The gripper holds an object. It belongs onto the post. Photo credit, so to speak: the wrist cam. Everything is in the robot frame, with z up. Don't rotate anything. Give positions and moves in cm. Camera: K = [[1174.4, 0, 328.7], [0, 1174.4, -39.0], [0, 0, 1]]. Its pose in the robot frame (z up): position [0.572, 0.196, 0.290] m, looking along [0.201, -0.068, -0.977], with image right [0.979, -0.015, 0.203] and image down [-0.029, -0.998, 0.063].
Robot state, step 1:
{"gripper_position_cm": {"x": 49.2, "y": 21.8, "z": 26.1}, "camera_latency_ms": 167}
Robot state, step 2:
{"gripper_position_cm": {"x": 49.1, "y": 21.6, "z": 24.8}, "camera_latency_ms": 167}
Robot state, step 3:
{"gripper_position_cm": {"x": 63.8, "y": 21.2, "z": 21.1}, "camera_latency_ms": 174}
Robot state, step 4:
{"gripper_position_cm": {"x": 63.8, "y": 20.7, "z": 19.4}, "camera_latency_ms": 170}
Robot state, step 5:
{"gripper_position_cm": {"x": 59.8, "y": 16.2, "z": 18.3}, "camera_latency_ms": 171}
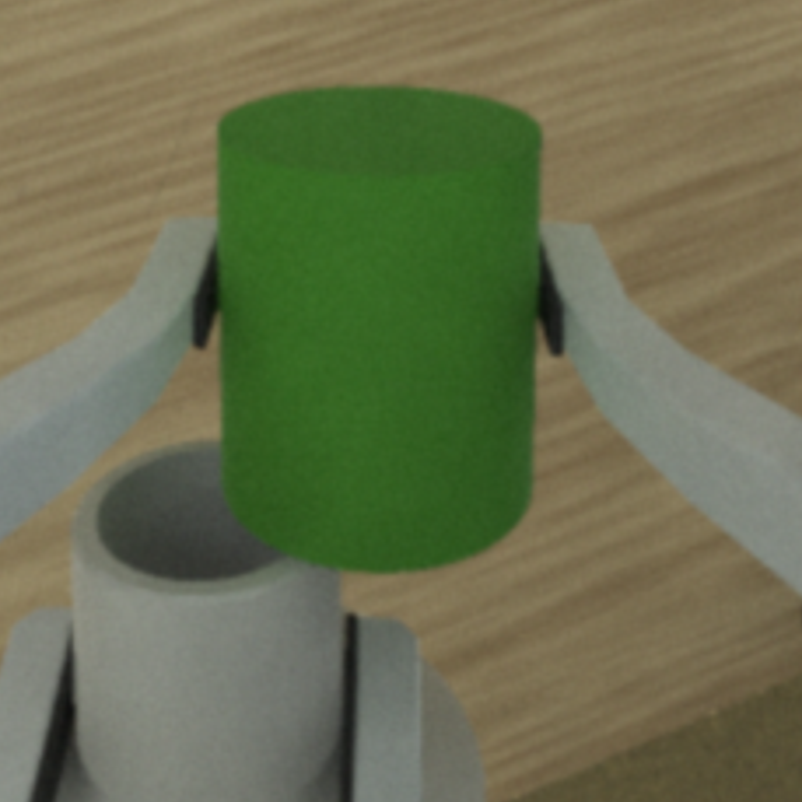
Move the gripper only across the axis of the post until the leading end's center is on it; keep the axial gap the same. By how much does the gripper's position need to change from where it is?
{"x": -1.5, "y": 0.0, "z": 0.2}
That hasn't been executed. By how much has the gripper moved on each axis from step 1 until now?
{"x": 10.6, "y": -5.6, "z": -7.8}
